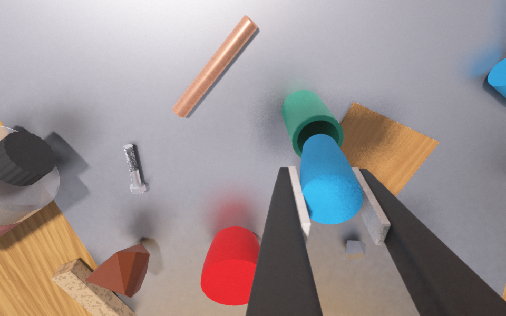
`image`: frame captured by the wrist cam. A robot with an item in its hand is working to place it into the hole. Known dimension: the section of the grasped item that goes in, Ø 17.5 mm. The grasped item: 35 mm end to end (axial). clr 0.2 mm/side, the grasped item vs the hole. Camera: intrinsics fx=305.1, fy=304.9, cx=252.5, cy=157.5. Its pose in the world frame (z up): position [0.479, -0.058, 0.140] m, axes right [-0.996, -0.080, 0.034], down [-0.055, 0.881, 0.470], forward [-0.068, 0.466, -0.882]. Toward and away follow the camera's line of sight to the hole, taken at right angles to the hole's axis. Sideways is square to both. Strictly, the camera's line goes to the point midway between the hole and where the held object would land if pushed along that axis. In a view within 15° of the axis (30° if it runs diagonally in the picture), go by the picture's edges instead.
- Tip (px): (319, 149)
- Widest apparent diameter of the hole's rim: 43 px
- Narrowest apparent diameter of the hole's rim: 37 px
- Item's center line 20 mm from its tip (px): (325, 174)
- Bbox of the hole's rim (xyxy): [297, 120, 338, 158]
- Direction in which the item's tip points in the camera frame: [0.10, -0.46, 0.89]
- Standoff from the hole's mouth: 8.1 mm
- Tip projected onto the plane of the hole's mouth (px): (315, 141)
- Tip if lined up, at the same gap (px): (322, 148)
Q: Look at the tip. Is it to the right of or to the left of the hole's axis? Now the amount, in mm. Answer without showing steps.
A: Left, 1.2 mm
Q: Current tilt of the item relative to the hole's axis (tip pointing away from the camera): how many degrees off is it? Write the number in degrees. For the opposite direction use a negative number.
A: 4
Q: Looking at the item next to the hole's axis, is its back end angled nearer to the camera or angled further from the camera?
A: Nearer
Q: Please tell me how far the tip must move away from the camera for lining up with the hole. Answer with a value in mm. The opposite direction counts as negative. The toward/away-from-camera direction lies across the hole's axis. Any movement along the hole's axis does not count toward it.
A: -0.1
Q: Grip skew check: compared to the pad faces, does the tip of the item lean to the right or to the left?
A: Right
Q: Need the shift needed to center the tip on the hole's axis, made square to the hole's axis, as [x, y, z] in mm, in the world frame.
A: [-1.0, -0.8, 0.0]
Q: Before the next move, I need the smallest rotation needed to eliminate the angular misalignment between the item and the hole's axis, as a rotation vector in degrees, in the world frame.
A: [0, -8, 0]
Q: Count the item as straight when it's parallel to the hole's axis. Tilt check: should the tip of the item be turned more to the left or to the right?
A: left
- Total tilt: 8°
